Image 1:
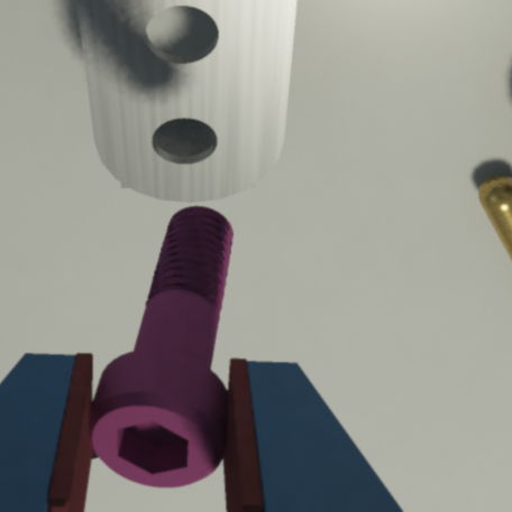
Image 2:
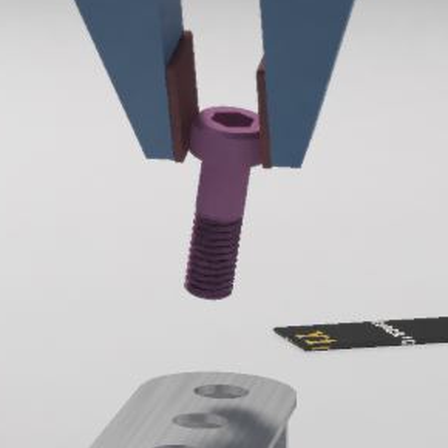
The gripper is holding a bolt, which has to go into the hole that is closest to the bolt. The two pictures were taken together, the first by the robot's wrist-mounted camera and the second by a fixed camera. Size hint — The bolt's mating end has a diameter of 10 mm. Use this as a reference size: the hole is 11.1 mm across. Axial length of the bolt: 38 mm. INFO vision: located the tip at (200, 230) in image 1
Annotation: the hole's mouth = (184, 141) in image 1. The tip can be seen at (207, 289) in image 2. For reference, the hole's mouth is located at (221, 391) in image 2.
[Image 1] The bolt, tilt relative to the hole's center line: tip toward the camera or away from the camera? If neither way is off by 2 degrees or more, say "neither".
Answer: Away
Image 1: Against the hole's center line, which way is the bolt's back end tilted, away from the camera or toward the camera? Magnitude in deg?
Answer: Toward, 11.9 degrees
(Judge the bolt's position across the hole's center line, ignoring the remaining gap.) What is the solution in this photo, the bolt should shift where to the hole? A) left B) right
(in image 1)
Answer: A
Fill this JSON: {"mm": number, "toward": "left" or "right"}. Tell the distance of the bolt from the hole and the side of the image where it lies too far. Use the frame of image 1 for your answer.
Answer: {"mm": 2.4, "toward": "right"}
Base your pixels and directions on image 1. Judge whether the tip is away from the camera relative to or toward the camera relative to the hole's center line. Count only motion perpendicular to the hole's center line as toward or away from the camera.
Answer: Toward
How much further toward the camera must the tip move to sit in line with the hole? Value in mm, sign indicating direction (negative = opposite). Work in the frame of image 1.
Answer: -3.6
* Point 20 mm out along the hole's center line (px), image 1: (184, 234)
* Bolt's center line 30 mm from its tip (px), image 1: (164, 392)
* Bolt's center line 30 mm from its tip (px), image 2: (227, 155)
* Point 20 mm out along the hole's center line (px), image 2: (222, 297)
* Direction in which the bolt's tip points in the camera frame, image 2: [-0.04, 0.90, 0.43]
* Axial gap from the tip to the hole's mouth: 22.1 mm
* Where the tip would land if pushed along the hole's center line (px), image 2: (206, 395)
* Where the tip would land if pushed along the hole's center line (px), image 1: (199, 126)
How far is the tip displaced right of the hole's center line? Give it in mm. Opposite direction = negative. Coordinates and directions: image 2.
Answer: -3.0
